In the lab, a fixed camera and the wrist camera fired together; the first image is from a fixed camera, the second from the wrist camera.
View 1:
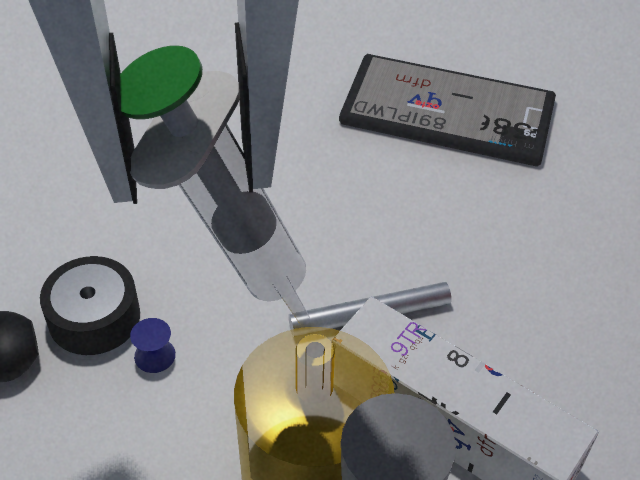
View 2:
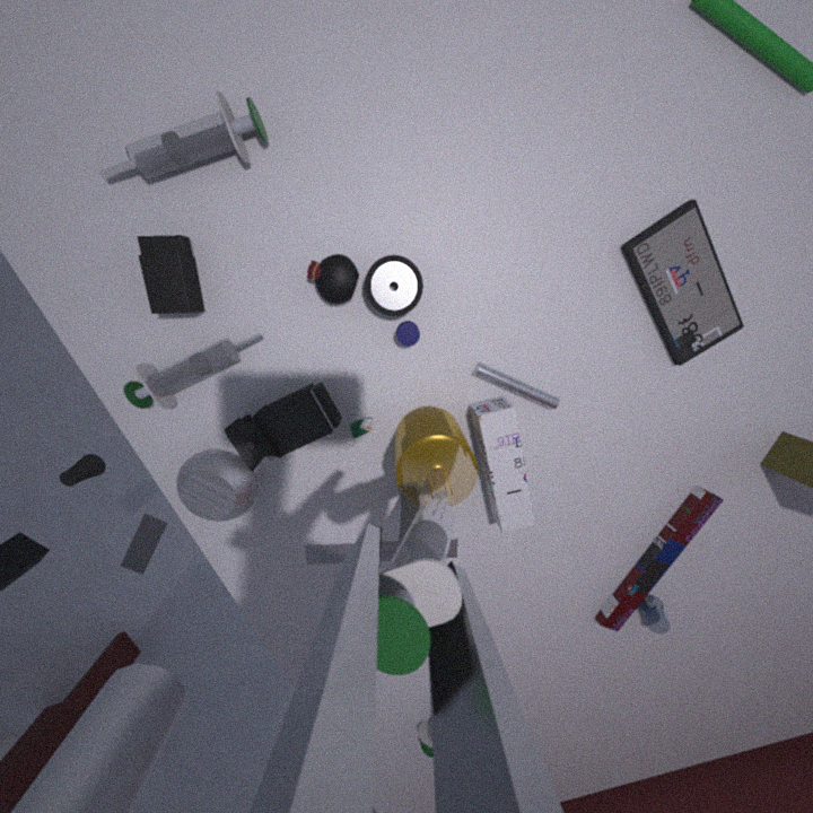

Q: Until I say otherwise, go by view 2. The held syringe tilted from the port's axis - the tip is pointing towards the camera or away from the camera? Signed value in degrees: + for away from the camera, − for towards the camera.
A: +14.6

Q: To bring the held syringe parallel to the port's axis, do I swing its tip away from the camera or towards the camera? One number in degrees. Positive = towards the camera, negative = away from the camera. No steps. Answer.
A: +14.6
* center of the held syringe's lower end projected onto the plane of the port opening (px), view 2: x=440, y=488
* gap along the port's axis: 1.19 cm
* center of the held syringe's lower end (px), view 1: x=304, y=319
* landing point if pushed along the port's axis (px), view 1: x=303, y=342

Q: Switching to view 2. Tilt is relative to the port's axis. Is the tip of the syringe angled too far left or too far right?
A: Too far right

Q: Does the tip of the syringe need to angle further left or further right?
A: Further left

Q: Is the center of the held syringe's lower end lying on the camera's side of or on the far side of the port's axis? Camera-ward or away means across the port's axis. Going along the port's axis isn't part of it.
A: camera's side

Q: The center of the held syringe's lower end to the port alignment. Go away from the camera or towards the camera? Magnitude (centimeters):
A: 0.44 cm away
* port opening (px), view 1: x=315, y=349
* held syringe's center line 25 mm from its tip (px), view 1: x=274, y=271
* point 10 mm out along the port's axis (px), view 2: x=444, y=505
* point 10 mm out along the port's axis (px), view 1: x=315, y=331
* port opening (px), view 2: x=442, y=495
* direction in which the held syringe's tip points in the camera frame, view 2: [0.24, -0.10, 0.97]
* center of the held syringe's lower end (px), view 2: x=443, y=499
